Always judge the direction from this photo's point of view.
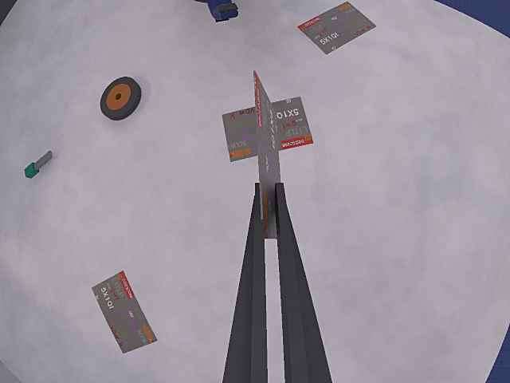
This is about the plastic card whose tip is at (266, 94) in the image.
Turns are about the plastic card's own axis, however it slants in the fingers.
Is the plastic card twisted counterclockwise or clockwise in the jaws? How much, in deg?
Counterclockwise, 15 degrees
